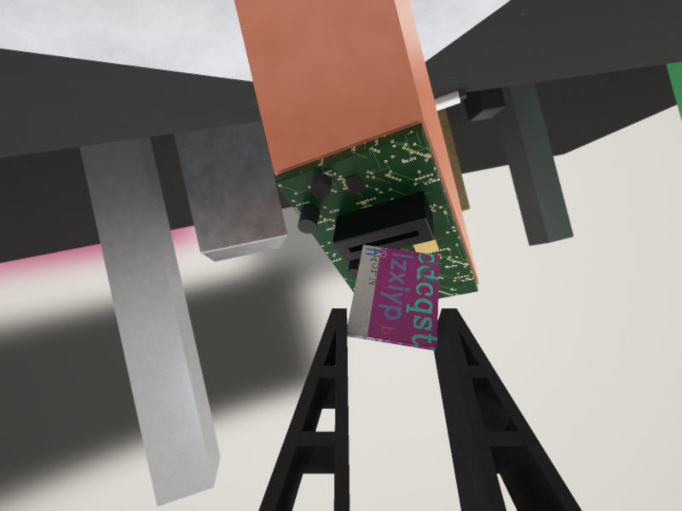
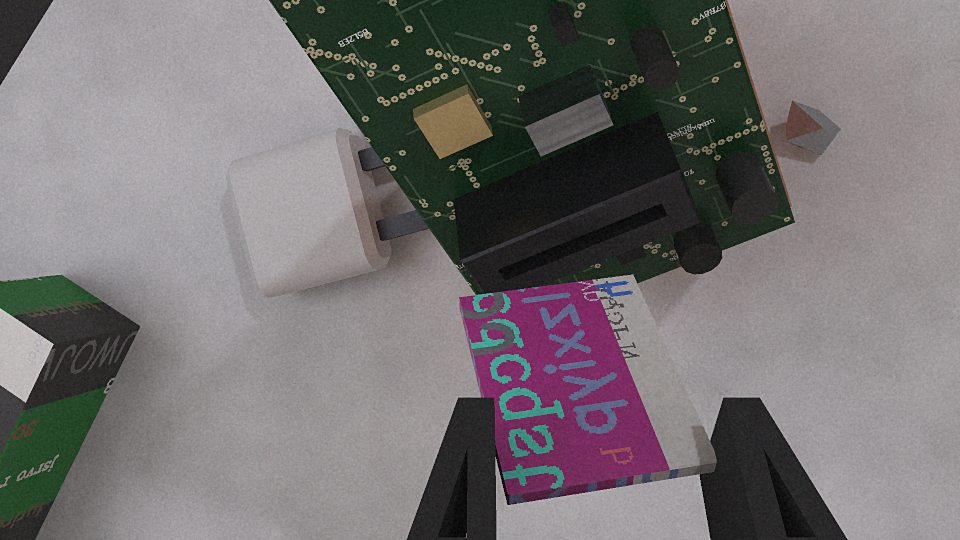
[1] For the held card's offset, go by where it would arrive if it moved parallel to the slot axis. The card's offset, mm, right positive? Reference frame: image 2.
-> -6.0 mm
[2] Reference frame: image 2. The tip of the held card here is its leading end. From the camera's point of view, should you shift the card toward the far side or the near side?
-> The near side
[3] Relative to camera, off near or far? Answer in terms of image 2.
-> Far
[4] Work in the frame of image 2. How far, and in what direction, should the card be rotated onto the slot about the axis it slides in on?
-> 25 degrees counterclockwise
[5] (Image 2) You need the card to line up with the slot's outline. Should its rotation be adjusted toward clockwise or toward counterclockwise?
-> It should be adjusted toward counterclockwise.
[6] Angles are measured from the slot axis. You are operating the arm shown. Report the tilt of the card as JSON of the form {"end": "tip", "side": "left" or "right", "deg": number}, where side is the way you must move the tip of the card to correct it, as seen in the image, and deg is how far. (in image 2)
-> {"end": "tip", "side": "right", "deg": 6}
